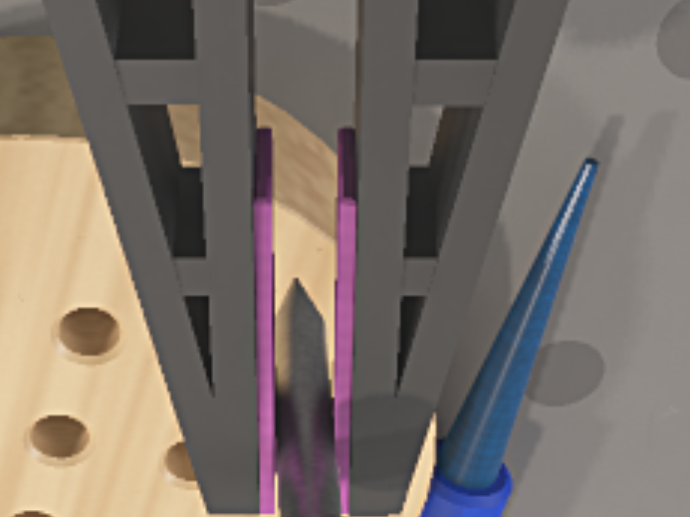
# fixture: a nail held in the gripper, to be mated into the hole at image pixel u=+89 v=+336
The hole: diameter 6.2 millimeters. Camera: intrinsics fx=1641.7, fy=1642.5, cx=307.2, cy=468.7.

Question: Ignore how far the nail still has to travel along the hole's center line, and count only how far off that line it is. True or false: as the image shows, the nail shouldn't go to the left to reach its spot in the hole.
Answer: False
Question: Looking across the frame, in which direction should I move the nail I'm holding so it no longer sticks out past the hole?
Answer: To the left.
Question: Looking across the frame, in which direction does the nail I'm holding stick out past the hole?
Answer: To the right.
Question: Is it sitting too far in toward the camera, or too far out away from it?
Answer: Too far in toward the camera
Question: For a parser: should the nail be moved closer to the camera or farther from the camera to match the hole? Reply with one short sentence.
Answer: It should be moved farther from the camera.
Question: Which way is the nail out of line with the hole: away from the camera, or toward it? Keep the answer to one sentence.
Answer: It is out of line toward the camera.
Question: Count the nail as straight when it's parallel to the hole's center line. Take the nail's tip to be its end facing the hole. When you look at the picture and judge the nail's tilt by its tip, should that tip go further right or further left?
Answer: The tip should go further left.
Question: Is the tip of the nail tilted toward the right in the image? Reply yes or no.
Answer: yes
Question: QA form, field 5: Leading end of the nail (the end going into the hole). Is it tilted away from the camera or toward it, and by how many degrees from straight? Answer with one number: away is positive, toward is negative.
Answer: 2°
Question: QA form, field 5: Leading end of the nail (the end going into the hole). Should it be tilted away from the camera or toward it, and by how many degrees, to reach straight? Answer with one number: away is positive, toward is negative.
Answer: -2°
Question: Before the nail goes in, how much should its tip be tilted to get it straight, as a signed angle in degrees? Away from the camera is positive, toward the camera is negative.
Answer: -2°
